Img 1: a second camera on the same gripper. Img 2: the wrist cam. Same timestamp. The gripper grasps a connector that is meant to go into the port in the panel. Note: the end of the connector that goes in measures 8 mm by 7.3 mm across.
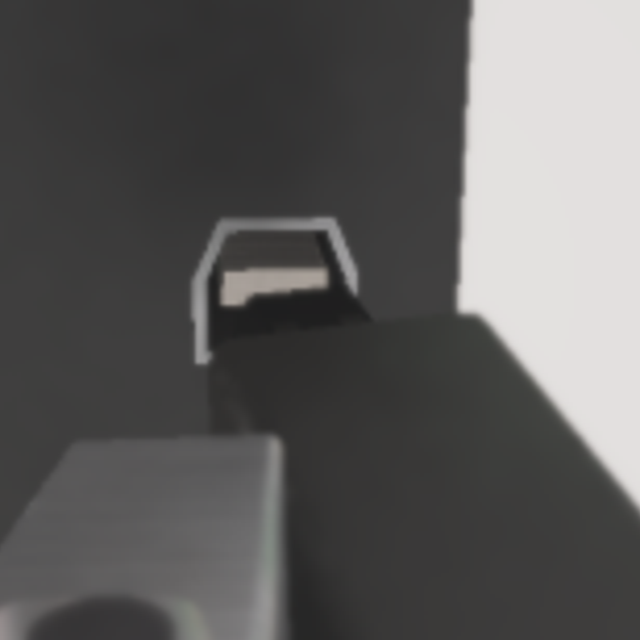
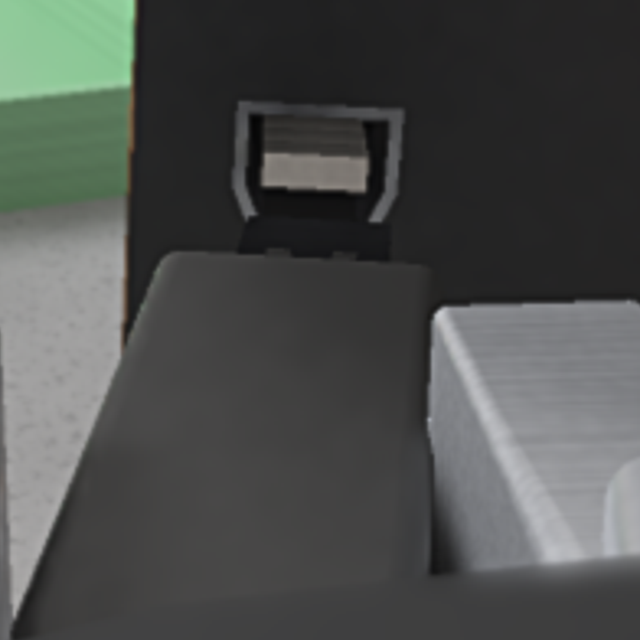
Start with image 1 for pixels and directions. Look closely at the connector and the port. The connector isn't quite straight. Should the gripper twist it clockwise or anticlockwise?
clockwise

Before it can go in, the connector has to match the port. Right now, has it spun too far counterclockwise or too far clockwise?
counterclockwise
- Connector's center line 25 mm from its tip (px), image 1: [423, 567]
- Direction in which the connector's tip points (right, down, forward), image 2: [0.21, -0.35, 0.92]
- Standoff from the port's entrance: 12.3 mm
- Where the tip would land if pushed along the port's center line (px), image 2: [312, 197]

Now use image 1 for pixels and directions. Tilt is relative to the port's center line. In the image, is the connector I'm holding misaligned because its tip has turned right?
No

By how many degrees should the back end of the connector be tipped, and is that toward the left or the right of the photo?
6°, toward the left.
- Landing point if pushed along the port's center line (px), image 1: [277, 269]
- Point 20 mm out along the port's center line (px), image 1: [312, 431]

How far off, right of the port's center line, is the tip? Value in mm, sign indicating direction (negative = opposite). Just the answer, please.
+0.4

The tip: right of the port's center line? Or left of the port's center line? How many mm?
Right, 0.4 mm
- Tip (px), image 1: [299, 348]
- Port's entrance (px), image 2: [315, 176]
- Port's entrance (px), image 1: [276, 291]

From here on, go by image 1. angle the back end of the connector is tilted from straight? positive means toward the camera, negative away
-2°

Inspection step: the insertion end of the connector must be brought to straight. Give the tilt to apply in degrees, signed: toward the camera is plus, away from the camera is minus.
-2°
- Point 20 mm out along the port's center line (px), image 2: [326, 312]
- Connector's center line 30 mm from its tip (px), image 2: [258, 557]

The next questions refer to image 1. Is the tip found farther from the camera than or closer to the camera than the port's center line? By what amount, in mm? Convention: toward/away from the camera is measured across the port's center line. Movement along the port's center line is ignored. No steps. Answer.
Closer, 1.3 mm

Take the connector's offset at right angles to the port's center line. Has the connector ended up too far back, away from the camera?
No
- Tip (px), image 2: [318, 277]

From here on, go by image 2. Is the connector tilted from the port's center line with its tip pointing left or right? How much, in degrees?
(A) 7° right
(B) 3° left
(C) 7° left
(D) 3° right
A

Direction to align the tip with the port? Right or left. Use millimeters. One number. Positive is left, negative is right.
-0.3
